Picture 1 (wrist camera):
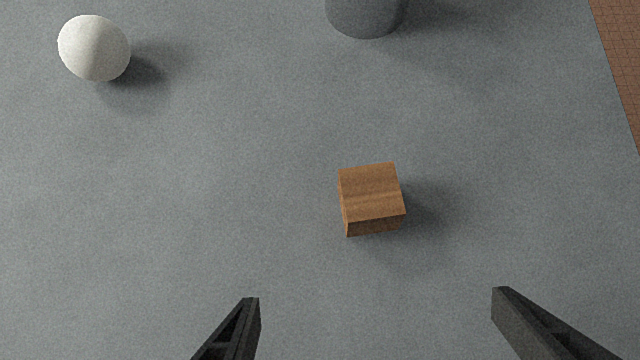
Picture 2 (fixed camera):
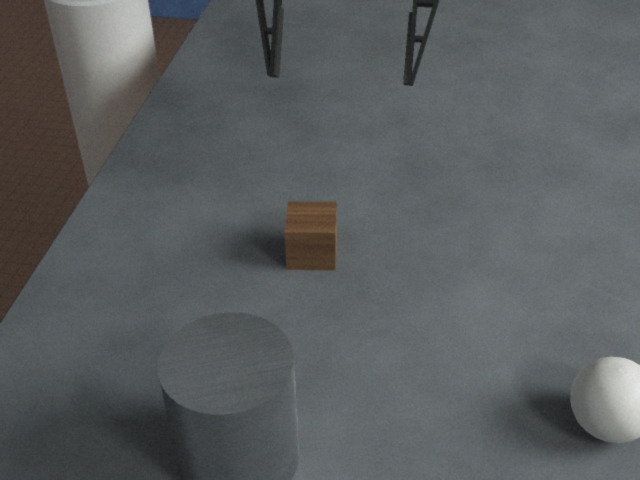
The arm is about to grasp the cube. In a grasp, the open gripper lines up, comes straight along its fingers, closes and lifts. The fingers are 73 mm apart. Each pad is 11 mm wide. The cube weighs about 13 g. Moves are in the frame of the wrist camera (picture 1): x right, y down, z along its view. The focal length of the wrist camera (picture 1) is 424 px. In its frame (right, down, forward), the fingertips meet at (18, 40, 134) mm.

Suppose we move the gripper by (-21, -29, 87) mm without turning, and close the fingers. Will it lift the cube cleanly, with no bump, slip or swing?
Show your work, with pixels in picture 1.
Open fingertips: (243, 204) and (382, 197)
Their height above the table: 13 mm
Way in: a finger hits the cube at (390, 216).
Answer: No

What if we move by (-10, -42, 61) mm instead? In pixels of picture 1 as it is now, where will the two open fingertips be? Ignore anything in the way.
(257, 181) and (415, 173)

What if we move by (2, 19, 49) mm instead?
(280, 320) and (449, 313)

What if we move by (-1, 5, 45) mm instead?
(273, 292) and (446, 285)

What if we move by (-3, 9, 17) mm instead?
(257, 324) and (462, 315)

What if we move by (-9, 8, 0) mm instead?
(232, 337) and (462, 327)
